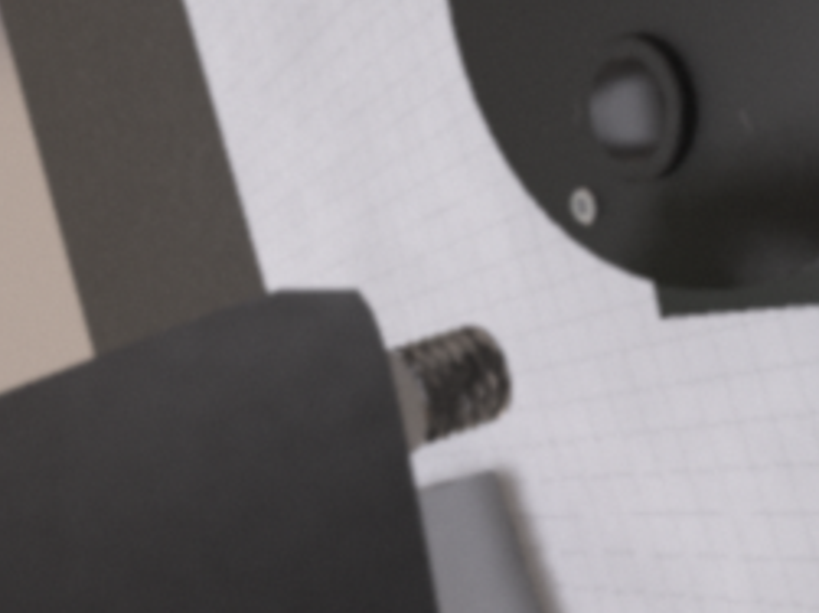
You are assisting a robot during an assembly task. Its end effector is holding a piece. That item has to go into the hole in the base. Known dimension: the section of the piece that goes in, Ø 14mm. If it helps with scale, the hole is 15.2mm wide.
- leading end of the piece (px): (485, 371)
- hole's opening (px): (626, 110)
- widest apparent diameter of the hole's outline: 111 px
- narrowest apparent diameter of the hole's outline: 75 px
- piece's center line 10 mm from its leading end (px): (423, 391)
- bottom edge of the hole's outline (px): (640, 163)
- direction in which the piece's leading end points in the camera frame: [0.83, -0.22, 0.51]
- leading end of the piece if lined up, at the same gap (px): (487, 135)
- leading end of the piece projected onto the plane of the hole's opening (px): (615, 329)
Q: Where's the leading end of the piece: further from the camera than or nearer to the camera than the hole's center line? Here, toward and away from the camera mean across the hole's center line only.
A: further
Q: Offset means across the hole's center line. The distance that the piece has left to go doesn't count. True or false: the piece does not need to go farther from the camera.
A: True
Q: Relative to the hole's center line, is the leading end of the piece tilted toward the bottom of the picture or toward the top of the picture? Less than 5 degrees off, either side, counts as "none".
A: none
